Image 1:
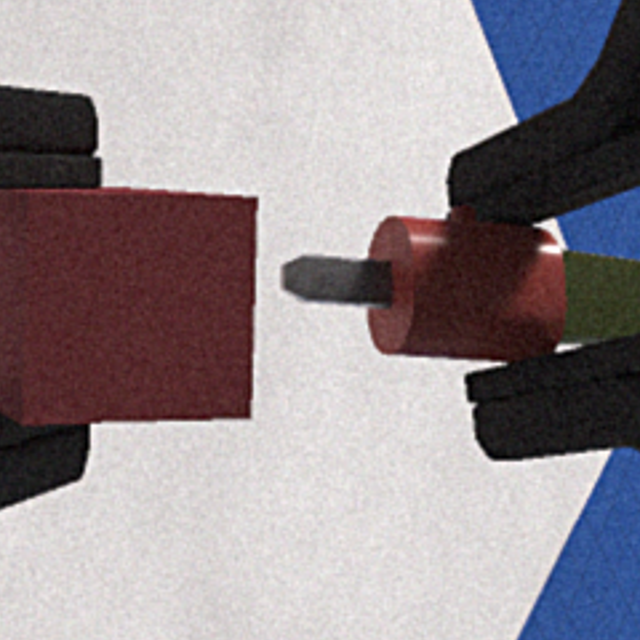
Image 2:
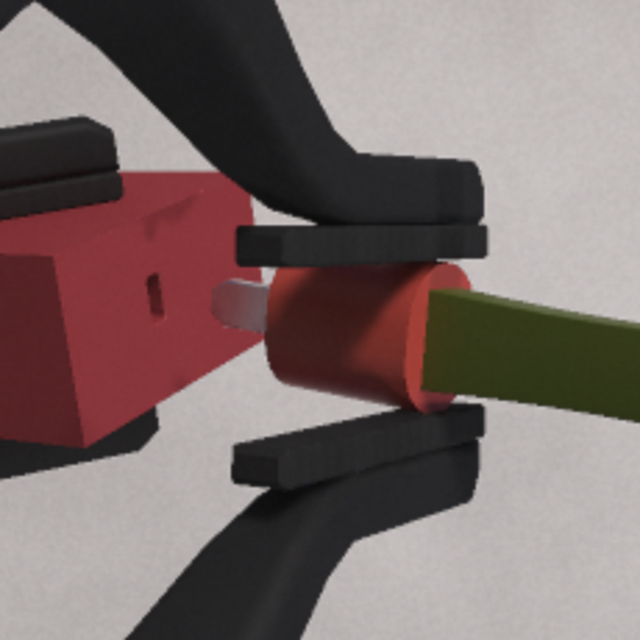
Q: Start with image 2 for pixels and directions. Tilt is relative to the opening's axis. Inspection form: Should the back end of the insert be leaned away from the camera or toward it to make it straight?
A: The back end should be leaned 4.4° away from the camera.
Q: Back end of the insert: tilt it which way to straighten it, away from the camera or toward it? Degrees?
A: Away from the camera, 4.4°
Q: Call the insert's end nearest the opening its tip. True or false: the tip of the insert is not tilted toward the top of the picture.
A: False
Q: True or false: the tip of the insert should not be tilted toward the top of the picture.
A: True
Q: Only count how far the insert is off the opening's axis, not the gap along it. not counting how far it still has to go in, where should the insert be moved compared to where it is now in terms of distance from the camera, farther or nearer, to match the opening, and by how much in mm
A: farther, 1.5 mm
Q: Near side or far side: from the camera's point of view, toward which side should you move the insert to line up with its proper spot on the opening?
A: Far side
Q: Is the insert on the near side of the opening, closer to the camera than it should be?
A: Yes
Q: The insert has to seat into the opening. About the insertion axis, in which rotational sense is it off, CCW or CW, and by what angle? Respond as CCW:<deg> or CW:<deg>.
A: CW:15.0
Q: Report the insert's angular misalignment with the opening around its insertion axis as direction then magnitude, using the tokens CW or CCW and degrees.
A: CW 15.0
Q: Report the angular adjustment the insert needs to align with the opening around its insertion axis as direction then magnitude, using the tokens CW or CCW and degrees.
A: CCW 15.0
